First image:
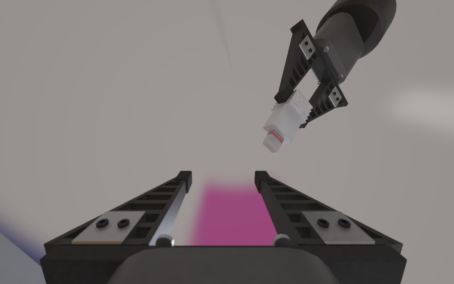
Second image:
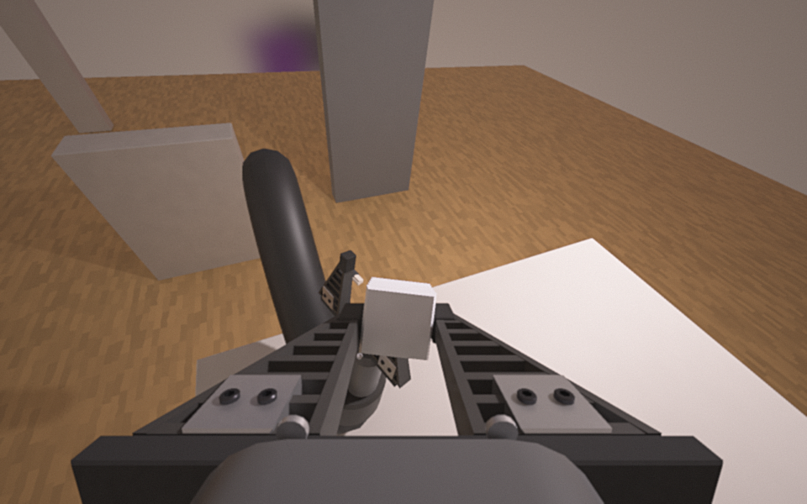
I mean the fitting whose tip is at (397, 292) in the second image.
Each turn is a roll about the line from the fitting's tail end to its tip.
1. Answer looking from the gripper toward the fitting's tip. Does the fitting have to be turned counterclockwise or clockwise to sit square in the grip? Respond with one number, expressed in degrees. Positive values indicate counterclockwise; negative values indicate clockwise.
6.6

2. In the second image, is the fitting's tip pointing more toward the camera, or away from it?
Away

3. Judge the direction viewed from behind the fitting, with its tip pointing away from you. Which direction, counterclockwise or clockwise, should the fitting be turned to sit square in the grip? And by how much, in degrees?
Counterclockwise, 6.6°
